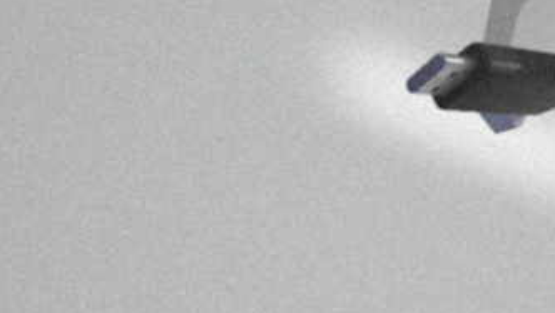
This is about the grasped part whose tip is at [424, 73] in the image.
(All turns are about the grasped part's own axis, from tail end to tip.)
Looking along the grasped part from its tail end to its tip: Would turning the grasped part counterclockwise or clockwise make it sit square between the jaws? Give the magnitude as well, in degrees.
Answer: counterclockwise, 19°
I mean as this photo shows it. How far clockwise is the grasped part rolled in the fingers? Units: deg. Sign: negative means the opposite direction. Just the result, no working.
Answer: -19
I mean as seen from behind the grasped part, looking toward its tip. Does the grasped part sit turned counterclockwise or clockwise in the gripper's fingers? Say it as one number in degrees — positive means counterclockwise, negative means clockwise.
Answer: -19
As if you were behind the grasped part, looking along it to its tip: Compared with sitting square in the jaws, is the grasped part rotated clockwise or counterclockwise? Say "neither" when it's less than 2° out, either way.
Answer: clockwise
